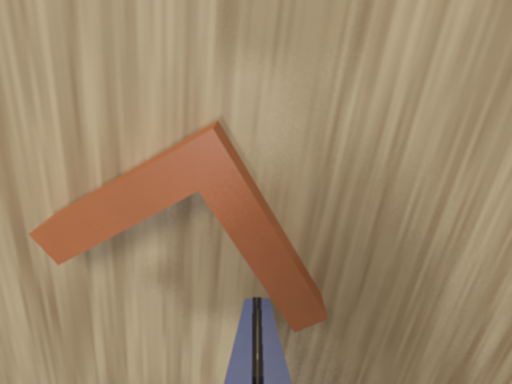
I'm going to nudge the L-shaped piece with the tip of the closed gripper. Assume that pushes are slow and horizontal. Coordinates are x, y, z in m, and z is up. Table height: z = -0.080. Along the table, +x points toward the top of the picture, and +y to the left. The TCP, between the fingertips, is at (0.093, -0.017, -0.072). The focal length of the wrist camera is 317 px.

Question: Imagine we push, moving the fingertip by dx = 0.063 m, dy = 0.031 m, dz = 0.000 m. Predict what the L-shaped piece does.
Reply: It slides along with almost no turn.

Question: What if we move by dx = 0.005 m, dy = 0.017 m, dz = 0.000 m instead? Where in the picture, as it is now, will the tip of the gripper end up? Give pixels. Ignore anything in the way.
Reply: (214, 295)
